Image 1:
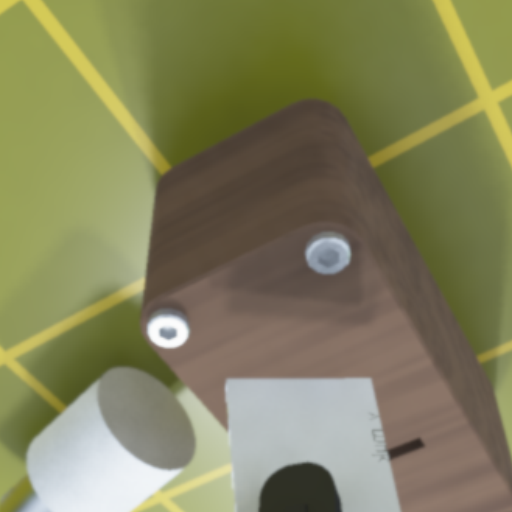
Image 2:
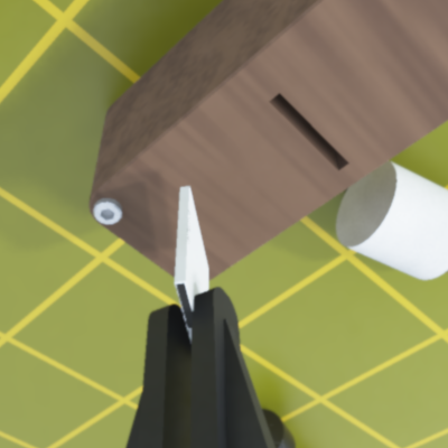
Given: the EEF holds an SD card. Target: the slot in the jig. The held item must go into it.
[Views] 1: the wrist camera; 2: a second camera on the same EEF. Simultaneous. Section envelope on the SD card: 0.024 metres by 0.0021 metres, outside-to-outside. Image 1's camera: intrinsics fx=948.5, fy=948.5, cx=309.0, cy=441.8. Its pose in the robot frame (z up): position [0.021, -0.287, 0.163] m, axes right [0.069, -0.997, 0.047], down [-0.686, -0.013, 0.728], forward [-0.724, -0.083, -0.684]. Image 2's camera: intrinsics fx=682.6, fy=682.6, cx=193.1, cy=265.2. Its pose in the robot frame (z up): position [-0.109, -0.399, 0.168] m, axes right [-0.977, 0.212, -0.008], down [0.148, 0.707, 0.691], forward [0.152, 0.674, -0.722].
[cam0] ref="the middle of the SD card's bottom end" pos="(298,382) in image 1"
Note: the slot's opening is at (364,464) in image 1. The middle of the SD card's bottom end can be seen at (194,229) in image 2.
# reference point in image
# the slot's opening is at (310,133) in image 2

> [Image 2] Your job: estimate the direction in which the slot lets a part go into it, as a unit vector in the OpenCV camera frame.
[0.01, -0.69, 0.72]

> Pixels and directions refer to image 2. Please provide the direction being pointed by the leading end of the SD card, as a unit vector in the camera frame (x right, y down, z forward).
[0.02, -0.65, 0.76]

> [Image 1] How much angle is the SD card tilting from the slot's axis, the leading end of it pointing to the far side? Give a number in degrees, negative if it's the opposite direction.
-1

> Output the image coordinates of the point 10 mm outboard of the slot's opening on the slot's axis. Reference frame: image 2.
(316,159)

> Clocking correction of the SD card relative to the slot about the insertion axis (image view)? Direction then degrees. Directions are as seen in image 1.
CCW 34 deg

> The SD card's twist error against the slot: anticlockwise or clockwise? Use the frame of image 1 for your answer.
The twist error is clockwise.

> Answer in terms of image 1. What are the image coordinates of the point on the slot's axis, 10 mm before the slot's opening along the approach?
(368,504)

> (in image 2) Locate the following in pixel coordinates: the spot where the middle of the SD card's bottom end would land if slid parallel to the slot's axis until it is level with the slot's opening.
(195,206)

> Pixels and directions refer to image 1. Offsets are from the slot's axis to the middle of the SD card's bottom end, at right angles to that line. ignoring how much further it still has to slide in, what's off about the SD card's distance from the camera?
it's too close

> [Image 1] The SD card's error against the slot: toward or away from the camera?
Toward

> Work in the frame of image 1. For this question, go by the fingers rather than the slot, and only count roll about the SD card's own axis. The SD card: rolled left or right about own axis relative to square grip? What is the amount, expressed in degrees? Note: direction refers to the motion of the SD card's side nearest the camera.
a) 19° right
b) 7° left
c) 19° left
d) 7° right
a

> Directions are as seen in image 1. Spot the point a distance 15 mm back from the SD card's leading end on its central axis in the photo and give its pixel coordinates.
(308,449)

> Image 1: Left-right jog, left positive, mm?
-10 mm

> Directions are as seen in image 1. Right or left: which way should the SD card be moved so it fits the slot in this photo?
right

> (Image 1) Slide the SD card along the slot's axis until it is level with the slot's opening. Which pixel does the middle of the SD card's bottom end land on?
(296,349)

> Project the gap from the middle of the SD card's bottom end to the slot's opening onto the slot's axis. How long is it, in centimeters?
0.8 cm

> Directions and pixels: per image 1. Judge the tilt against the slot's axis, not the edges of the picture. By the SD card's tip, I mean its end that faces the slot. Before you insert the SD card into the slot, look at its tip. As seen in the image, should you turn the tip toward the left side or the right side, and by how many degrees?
The right side, 4 degrees

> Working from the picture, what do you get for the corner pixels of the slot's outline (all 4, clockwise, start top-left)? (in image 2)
(268,101), (279,92), (349,163), (338,170)

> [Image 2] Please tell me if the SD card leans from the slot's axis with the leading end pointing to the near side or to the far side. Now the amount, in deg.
Far side, 4°

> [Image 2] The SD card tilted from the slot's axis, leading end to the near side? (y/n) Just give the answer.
No

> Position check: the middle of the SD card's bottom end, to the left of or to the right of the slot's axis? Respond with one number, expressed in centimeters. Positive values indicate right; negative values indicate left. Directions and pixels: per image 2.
-2.8

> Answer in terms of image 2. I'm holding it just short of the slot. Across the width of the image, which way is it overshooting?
To the left.
